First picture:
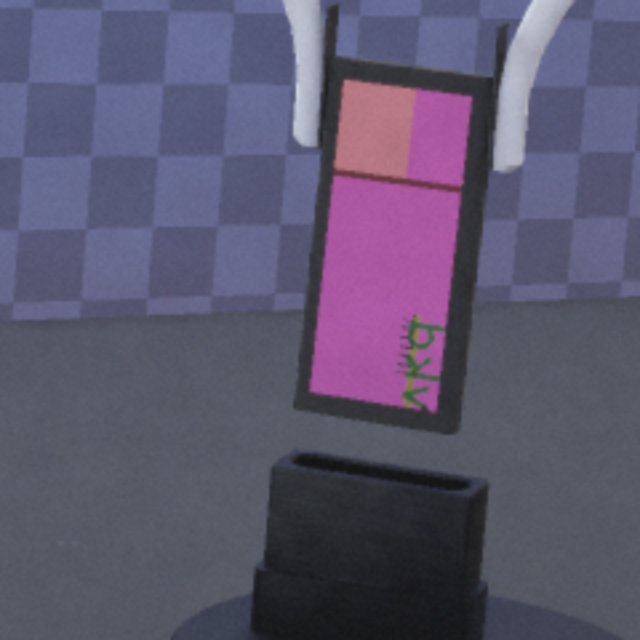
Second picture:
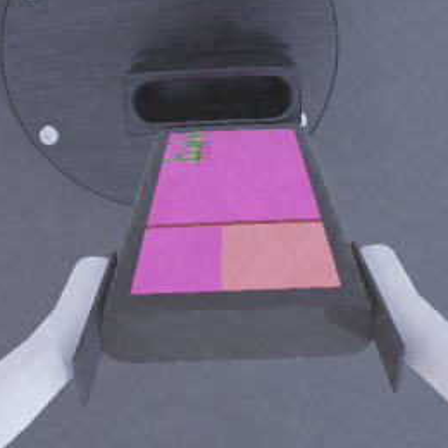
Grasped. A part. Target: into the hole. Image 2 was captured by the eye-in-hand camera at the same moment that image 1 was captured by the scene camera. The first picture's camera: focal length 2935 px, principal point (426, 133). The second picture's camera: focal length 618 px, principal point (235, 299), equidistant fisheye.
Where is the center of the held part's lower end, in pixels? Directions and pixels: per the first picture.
(375, 419)
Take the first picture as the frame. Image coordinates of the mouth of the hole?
(380, 471)
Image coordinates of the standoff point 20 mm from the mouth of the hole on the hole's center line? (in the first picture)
(388, 389)
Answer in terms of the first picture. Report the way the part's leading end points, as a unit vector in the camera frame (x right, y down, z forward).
[-0.11, 0.99, 0.09]
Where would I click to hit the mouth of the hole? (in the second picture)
(212, 100)
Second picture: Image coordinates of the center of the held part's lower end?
(232, 141)
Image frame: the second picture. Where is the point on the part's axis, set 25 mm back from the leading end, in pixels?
(233, 177)
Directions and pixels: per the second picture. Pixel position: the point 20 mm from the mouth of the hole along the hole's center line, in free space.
(210, 117)
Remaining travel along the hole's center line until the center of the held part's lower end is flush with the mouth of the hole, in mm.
9.9 mm
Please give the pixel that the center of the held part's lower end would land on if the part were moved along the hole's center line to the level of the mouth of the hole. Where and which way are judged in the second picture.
(231, 132)
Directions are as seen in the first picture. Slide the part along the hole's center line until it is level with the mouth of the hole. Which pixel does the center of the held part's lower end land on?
(372, 459)
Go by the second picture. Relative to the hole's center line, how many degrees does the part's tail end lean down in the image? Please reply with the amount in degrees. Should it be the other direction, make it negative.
+4
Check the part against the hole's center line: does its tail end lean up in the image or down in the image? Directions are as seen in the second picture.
Down
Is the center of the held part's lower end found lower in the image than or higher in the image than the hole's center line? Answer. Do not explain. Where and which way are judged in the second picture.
Lower
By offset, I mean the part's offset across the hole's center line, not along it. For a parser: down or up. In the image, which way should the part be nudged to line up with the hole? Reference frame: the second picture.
up
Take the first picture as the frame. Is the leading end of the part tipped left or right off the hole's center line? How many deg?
1° left
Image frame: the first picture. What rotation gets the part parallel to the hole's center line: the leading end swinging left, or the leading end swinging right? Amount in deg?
1° right
